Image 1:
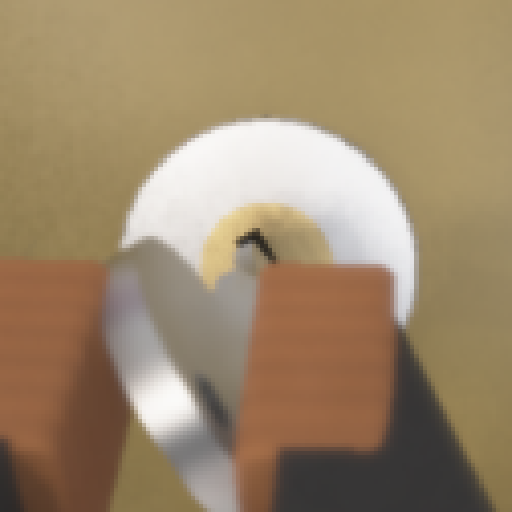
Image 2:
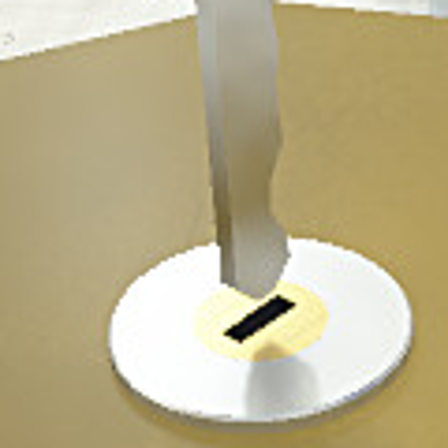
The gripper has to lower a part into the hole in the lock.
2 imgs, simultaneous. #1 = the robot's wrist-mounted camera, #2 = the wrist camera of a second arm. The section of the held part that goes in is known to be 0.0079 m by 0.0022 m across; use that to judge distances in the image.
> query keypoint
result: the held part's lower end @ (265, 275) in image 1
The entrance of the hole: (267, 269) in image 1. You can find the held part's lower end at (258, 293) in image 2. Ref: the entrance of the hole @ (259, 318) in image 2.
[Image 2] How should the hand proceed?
It's lined up and straight, so push it straight in.

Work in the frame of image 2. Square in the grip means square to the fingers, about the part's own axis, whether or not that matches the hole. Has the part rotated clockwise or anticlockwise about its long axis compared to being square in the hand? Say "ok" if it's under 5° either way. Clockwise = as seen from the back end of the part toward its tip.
Anticlockwise
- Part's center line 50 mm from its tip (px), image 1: (188, 416)
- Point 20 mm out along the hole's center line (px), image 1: (245, 308)
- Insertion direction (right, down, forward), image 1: [0.00, -0.04, 1.00]
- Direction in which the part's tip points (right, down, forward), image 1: [0.00, -0.04, 1.00]
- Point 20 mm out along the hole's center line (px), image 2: (247, 144)
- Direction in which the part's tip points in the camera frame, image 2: [0.06, 0.80, 0.60]
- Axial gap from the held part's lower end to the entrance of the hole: 3.3 mm
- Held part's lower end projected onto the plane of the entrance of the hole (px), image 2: (260, 319)
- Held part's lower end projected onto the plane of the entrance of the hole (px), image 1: (268, 269)
